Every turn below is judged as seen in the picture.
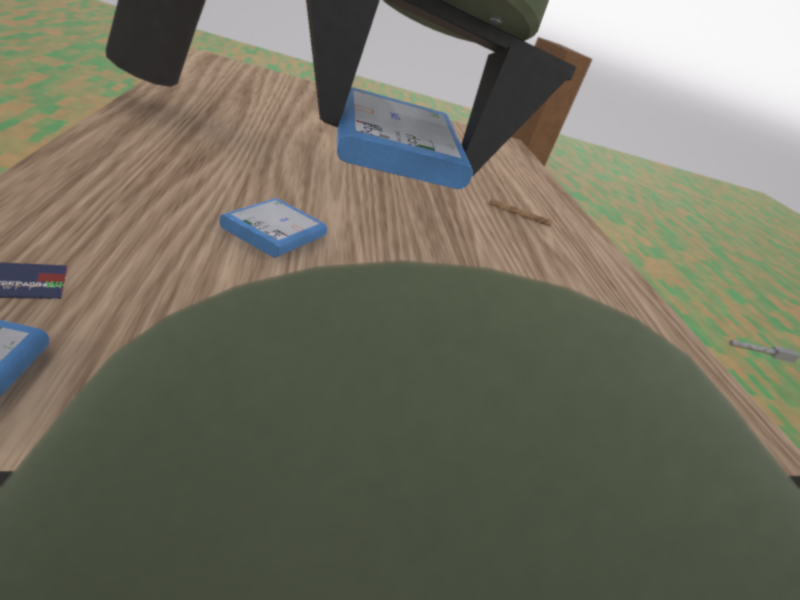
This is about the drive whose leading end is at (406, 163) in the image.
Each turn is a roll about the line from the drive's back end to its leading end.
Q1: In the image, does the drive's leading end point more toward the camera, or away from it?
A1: Toward

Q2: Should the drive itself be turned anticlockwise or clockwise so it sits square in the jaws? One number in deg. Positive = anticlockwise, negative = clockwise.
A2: -7
